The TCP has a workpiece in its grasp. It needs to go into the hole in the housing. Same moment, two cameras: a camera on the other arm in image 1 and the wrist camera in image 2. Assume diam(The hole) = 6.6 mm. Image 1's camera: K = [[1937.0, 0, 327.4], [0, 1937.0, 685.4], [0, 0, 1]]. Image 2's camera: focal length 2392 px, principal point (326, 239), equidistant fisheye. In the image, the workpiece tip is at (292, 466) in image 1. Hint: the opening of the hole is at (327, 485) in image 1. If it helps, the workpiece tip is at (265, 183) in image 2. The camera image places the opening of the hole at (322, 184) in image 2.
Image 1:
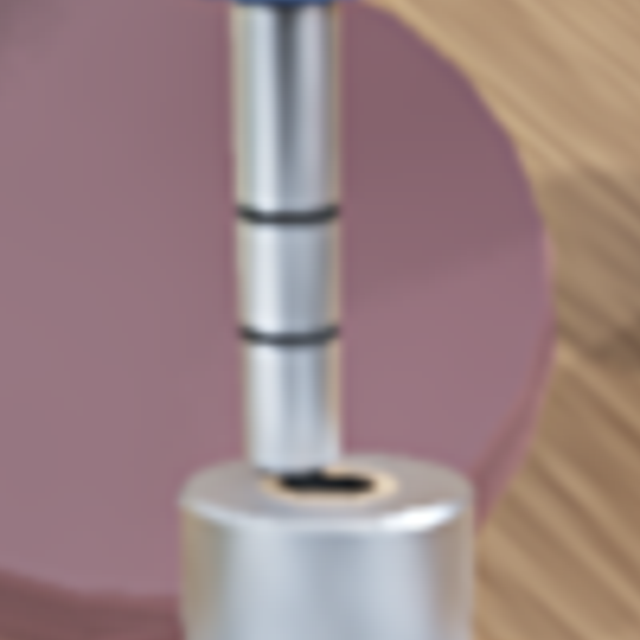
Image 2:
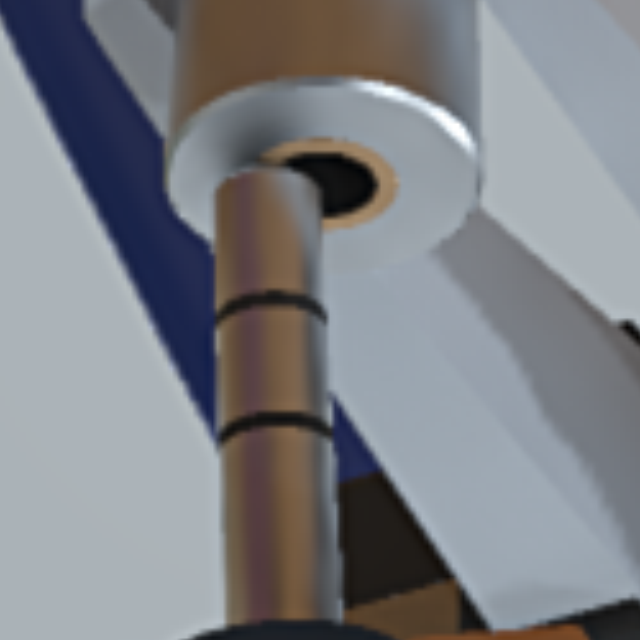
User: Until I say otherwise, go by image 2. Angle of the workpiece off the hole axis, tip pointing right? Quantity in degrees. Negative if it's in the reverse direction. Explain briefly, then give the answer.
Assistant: Tip at (265, 183)
20 mm back along its center line: (278, 492)
If it were straight, that would be at (252, 474)
The difference has a component of 25.6 px right
At about 18.4 px/mm, that's 25.6 / 18.4 = 1.4 mm
Its rear end leans asin(1.4 / 20) = 4° that way, so its tip points left
Answer: -4

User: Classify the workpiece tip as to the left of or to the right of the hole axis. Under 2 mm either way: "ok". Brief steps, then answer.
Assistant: Tip at (265, 183), hole at (322, 184)
Gap along the axis ≈ 0.6 mm
Pushed straight in, it lands at (266, 175)
Its miss has a component of 57.1 px left
Scale that way ≈ 16.94 px/mm
Offset = 57.1 / 16.94 = 3.4 mm
Answer: left

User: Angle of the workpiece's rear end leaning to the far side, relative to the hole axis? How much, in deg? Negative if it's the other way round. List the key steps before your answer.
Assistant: Tip at (265, 183)
20 mm back along its center line: (278, 492)
If it were straight, that would be at (252, 474)
The difference has a component of 20.0 px to the far side
At about 9.27 px/mm, that's 20.0 / 9.27 = 2.2 mm
Its rear end leans asin(2.2 / 20) = 6° that way, so its tip points to the near side
Answer: 6

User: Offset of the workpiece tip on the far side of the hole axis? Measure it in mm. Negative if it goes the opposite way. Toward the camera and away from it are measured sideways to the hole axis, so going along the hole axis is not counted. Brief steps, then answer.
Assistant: Image 2: tip at (265, 183), hole at (322, 184)
Image 1: tip at (292, 466), hole at (327, 485)
Let g be the gap along the axis, d the offset away from image 2's camera, and s the offset to the right in image 2
s ≈ -3.4 mm
In image 2 it looks 0.0 mm out along the axis: 0.79 g + 0.61 d + 0.01 s = 0.0
In image 1 it looks 1.2 mm out along the axis: 0.97 g - 0.2 d - 0.14 s = 1.2
Solving: g = 0.6 mm, d = -0.7 mm
Answer: -0.7

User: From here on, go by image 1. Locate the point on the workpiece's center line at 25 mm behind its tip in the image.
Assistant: (286, 72)

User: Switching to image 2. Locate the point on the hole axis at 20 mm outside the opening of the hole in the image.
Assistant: (315, 473)

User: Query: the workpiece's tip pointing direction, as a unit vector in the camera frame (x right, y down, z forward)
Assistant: [-0.05, -0.86, 0.50]

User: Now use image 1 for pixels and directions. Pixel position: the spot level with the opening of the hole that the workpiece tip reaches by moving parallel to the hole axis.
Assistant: (292, 475)

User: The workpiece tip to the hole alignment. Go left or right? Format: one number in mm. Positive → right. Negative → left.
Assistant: 2.3

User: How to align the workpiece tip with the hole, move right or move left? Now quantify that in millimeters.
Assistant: right, 2.3 mm
